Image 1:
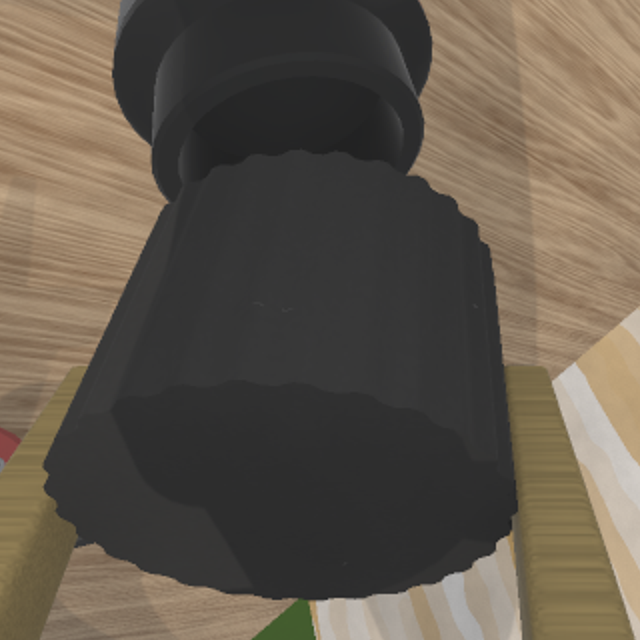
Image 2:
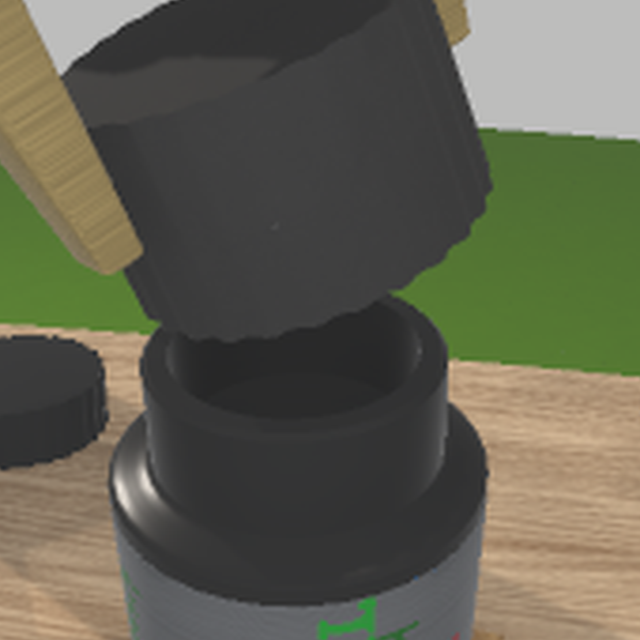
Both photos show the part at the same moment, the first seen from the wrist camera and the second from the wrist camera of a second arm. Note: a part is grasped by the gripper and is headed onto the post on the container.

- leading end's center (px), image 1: (322, 278)
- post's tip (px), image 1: (296, 158)
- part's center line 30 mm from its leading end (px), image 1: (284, 510)
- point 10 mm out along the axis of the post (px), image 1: (304, 207)
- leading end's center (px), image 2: (310, 225)
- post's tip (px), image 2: (293, 346)
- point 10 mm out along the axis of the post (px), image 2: (290, 286)
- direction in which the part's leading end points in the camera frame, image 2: [0.42, 0.75, 0.51]
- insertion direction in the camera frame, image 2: [0.12, 0.83, 0.55]
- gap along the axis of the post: 20.5 mm
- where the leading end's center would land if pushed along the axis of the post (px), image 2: (315, 355)
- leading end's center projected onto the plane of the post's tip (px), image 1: (304, 171)

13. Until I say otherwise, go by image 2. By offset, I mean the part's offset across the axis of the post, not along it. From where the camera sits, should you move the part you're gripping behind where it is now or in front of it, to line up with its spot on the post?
Behind

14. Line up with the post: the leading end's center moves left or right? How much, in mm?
left, 3.1 mm

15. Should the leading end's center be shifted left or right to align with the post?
left

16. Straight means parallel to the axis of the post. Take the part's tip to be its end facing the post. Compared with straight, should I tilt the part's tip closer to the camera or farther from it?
Closer to the camera.

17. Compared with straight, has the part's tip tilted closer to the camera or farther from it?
Farther from the camera.

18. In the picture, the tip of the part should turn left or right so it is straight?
left
